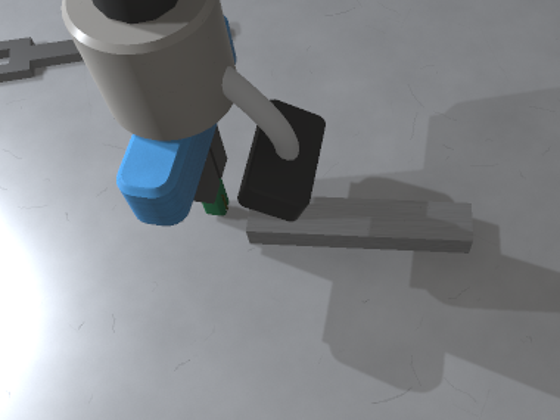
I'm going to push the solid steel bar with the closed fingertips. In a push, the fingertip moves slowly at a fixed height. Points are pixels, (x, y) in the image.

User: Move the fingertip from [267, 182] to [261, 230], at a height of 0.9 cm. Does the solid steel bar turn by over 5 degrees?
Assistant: Yes
